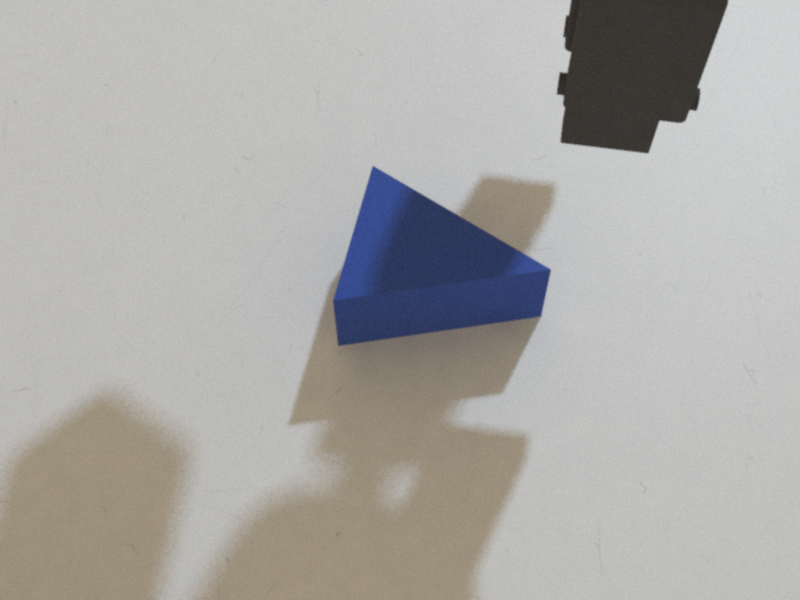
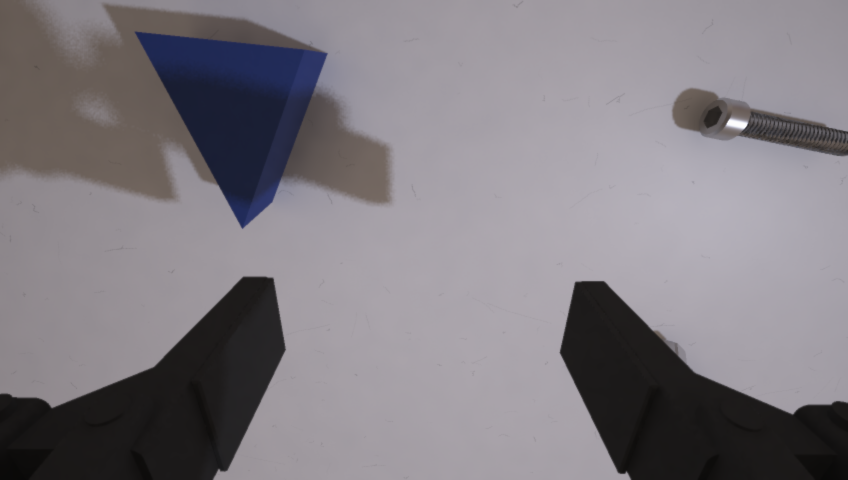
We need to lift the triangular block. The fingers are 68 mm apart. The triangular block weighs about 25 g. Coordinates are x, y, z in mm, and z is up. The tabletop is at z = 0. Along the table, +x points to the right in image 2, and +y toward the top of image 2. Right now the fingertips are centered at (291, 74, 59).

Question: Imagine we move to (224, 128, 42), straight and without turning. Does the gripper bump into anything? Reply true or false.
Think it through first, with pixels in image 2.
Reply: Path of the gripper's tip: (424, 316) to (114, 63)
Height above the table: 59 mm to 42 mm
Nothing is in the way.
Answer: false

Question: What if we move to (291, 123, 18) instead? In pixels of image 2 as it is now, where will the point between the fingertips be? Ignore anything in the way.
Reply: (423, 83)

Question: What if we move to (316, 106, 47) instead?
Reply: (535, 167)

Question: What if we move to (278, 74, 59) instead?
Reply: (372, 316)

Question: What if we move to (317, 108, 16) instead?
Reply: (508, 138)

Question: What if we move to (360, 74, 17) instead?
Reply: (629, 242)

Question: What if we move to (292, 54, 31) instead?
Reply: (426, 316)

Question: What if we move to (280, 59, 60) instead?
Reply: (381, 365)
